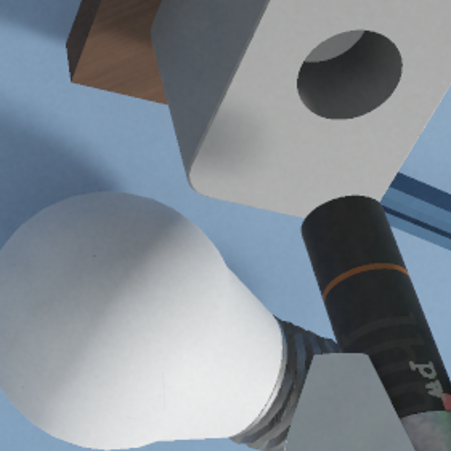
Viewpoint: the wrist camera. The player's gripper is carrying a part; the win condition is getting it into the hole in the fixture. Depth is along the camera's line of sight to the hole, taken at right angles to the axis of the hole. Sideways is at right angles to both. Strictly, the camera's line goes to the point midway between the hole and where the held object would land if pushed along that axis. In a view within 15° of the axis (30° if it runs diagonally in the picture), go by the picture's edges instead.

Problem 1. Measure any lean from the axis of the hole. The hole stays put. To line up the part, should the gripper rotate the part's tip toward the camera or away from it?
Rotate the tip 13° away from the camera.
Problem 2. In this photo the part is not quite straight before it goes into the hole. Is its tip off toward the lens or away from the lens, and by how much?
Toward the lens, 13°
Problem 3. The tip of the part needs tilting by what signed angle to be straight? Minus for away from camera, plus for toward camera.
-13°
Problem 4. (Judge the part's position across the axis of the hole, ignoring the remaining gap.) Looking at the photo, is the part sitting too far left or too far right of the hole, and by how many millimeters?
Too far left, 8.1 mm
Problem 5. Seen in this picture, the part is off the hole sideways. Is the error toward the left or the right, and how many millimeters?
Toward the left, 8.1 mm
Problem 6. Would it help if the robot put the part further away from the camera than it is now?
No
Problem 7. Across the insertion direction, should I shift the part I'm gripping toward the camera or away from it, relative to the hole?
I should shift it toward the camera.
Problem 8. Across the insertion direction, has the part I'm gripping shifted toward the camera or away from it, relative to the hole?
It has shifted away from the camera.
